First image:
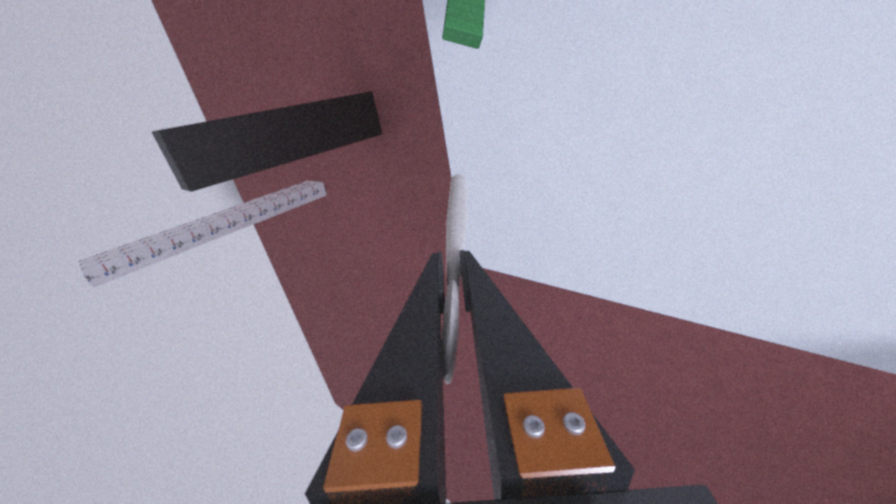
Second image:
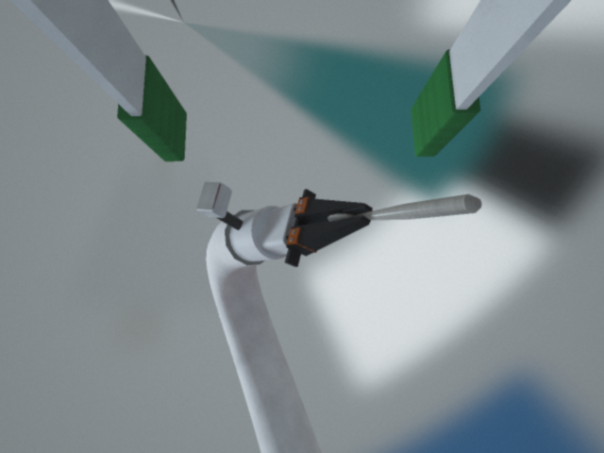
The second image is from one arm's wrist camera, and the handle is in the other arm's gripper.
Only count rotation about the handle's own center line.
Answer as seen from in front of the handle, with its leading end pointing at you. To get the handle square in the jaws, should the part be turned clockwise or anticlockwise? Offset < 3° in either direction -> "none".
Clockwise
